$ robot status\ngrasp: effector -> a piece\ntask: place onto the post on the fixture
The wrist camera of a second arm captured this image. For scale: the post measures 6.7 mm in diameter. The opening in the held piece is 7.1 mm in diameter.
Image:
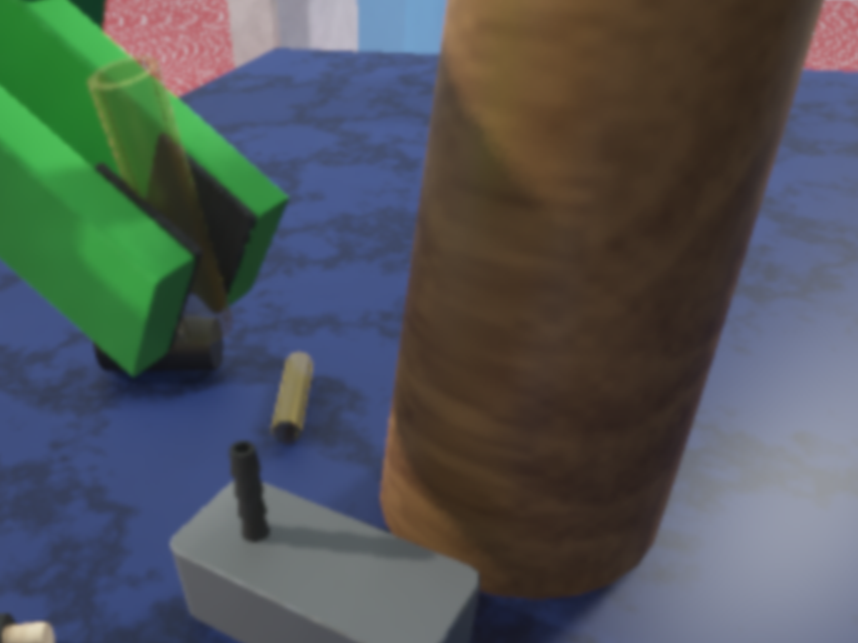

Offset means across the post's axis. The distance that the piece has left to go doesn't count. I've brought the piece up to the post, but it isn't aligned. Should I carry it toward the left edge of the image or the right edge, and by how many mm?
The right edge, 3 mm

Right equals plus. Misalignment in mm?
-3 mm

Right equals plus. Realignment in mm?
3 mm

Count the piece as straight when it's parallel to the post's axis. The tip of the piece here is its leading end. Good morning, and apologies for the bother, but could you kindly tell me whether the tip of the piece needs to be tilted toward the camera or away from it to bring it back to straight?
Toward

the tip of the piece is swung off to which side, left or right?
right

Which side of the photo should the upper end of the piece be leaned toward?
The right.

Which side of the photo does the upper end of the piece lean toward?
The left.
